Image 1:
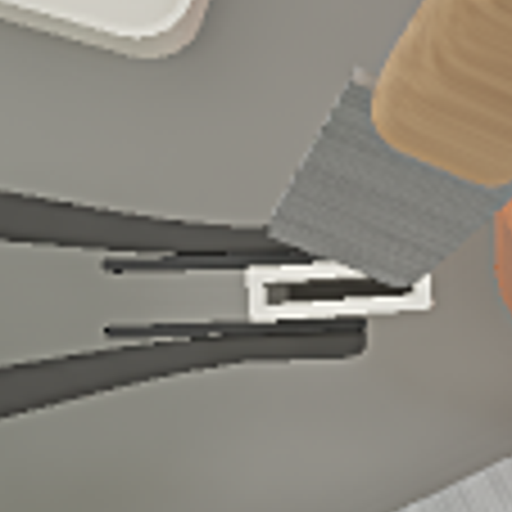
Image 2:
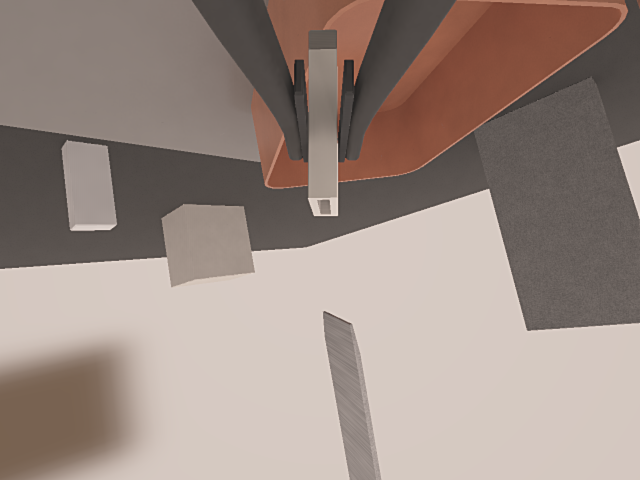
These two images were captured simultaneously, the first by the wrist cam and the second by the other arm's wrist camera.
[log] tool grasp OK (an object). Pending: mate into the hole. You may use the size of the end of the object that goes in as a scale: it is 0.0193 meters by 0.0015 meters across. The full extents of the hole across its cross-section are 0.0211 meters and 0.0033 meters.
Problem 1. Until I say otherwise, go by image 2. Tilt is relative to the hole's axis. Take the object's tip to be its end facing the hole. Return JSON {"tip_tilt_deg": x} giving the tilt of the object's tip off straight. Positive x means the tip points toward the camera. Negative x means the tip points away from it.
{"tip_tilt_deg": 13}
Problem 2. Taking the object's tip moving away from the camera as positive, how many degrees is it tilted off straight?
-13°
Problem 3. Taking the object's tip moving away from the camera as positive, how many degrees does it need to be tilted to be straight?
13°
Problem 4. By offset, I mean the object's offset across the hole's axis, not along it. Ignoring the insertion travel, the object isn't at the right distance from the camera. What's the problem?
It's too far from the camera.
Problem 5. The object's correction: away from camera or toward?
Toward the camera.
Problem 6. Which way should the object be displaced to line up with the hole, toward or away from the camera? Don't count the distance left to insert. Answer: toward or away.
toward
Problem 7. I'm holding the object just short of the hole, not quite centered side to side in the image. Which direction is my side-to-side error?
Rightward.
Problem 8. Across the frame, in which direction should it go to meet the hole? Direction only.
left
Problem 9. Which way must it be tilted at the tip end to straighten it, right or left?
right
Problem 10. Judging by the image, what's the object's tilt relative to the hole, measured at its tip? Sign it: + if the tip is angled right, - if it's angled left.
-9°
